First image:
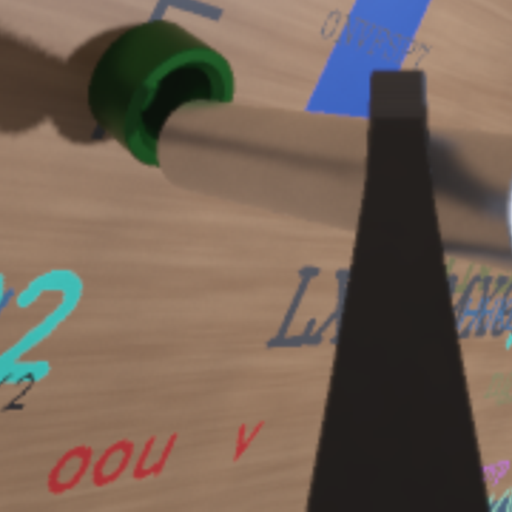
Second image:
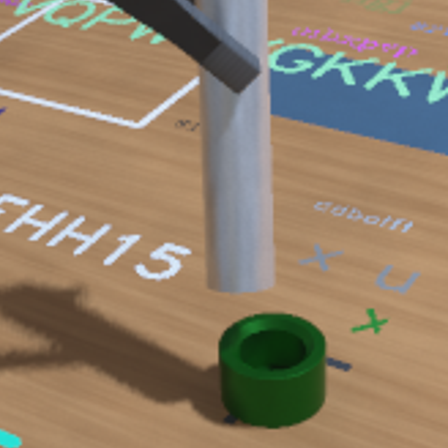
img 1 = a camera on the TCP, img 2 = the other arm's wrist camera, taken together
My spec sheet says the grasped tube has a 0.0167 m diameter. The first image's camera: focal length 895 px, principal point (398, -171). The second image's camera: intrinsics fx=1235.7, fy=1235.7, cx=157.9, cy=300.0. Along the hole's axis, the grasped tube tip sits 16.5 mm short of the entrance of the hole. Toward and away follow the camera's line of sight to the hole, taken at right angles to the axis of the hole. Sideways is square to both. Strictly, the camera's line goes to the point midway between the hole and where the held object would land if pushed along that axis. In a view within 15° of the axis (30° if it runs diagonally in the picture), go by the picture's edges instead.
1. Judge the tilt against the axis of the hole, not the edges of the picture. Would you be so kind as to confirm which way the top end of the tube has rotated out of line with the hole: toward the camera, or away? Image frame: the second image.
Away

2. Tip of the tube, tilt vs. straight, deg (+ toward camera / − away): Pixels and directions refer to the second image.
22°

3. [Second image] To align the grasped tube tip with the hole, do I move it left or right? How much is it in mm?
7 mm right

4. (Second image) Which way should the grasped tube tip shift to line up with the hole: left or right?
right

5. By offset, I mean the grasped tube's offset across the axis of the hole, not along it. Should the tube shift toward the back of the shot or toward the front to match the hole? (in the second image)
Toward the front

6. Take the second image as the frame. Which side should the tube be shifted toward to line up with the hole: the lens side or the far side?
the lens side
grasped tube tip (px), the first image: (196, 144)
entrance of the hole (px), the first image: (183, 107)
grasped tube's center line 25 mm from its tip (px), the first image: (271, 157)
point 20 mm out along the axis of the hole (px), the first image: (237, 151)
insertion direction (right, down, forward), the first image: [-0.70, -0.22, 0.67]
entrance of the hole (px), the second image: (272, 343)
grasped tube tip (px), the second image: (240, 284)
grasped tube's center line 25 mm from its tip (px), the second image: (237, 183)
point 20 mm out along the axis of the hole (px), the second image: (270, 278)
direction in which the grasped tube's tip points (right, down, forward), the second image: [0.05, 0.97, 0.24]
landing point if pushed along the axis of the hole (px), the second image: (242, 338)
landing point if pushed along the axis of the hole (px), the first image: (152, 108)
